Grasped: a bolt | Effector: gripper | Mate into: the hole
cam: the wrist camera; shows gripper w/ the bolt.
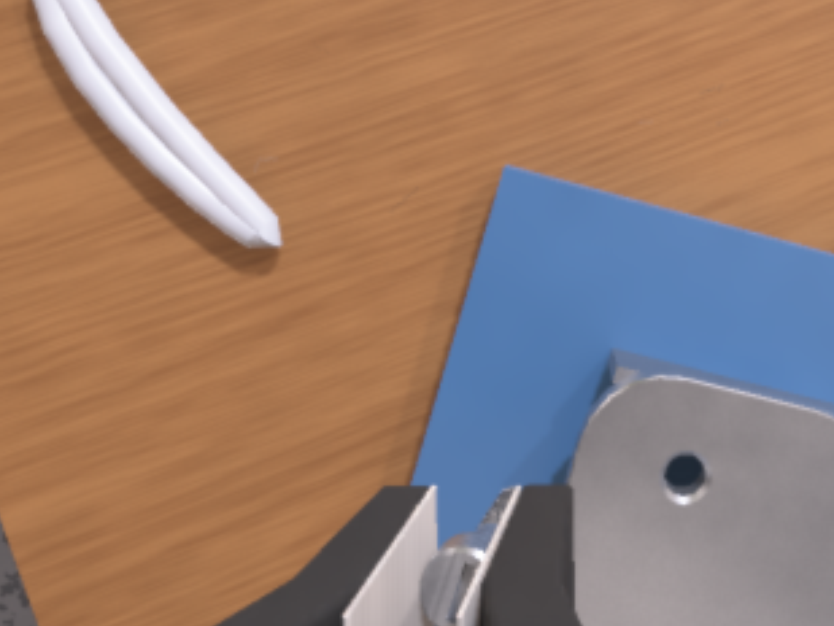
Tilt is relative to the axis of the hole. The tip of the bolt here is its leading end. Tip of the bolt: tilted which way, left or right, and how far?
10° to the right
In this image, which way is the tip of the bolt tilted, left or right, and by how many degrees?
Right, 10 degrees
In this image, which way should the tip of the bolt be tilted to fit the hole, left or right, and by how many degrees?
Left, 10 degrees
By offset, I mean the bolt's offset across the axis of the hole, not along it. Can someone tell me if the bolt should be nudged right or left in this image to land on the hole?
It should be nudged right.
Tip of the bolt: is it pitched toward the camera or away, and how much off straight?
Away, 4°
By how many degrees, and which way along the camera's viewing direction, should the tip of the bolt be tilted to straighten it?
4° toward the camera
